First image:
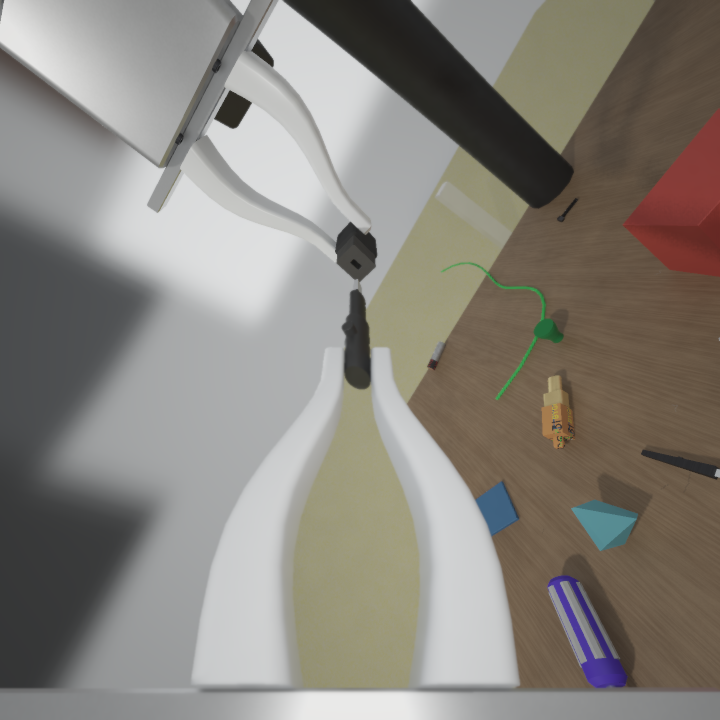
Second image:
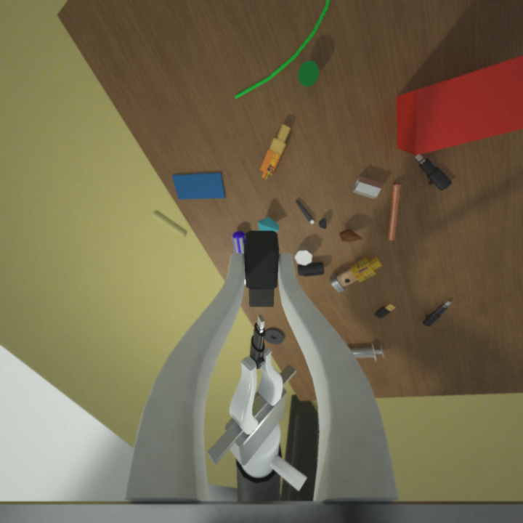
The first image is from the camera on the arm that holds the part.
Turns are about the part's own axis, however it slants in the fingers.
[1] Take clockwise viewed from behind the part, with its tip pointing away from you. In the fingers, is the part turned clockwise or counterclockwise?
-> counterclockwise
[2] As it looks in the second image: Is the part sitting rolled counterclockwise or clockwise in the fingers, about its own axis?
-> clockwise
